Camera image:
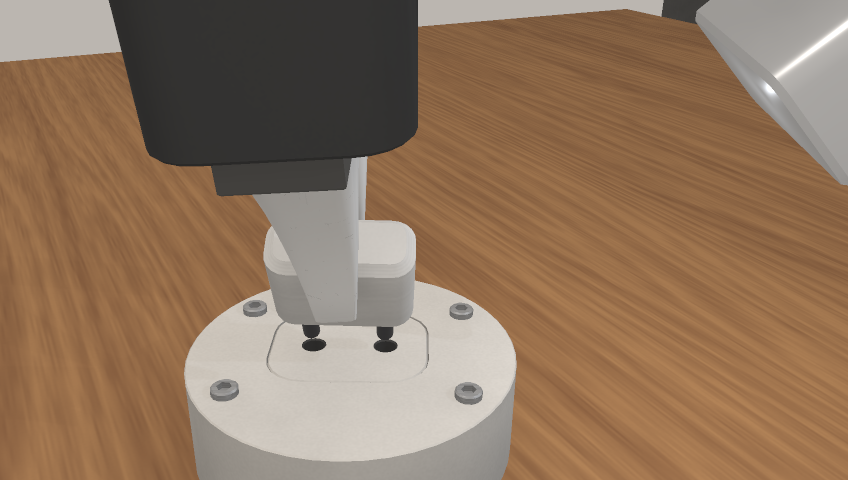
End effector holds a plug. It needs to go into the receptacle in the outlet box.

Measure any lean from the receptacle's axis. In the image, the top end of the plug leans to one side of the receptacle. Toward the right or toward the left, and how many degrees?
Toward the left, 2°
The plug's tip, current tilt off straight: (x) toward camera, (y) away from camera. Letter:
y
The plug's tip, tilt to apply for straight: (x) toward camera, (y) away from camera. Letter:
x
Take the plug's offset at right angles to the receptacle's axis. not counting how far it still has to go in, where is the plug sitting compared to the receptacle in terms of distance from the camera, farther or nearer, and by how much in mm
nearer, 2.4 mm
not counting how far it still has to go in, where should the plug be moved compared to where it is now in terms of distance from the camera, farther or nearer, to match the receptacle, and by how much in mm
farther, 2.4 mm
